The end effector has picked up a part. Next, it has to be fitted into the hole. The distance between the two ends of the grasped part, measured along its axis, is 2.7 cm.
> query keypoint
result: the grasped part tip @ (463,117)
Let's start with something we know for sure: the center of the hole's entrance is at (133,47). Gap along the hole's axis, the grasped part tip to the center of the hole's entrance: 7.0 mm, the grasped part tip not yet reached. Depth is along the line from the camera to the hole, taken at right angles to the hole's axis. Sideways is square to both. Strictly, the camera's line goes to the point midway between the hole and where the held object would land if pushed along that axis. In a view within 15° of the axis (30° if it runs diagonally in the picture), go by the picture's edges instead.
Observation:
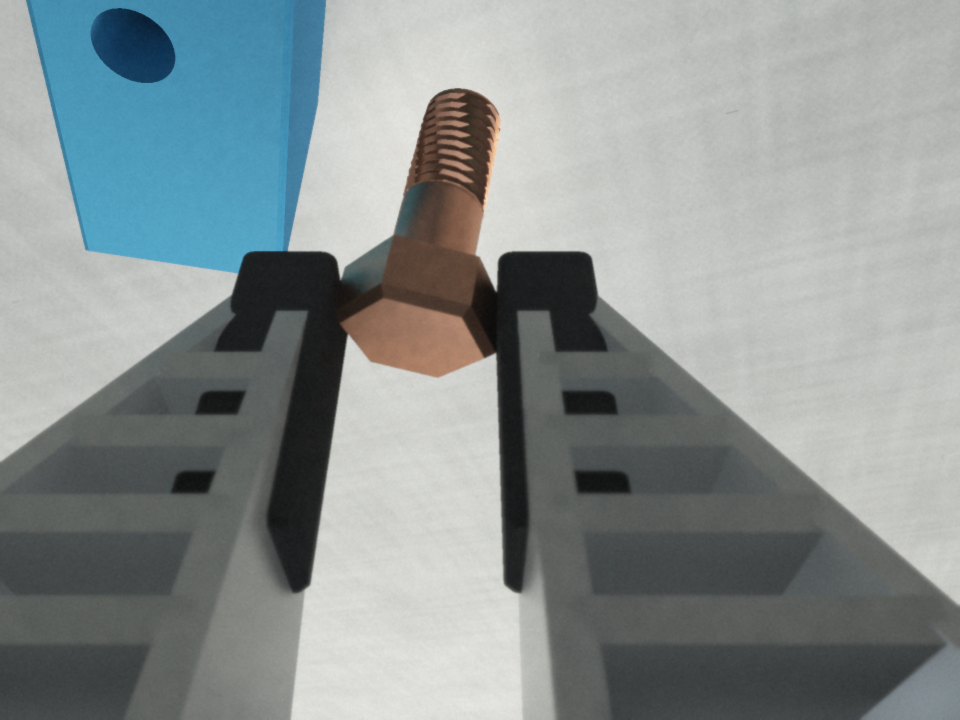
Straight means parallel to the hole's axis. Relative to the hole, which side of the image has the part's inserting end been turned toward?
Right
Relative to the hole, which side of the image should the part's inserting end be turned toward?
Left
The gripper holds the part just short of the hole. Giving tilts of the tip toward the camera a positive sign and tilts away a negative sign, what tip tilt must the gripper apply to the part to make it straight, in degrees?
-10.4°
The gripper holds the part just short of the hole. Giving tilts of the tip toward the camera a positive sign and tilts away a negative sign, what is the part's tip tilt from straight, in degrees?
+10.4°
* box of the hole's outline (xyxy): [90, 8, 175, 83]
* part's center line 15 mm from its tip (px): (437,230)
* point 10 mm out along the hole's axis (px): (105,103)
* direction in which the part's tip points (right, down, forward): [0.15, -0.86, 0.49]
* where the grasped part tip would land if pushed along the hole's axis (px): (463,78)
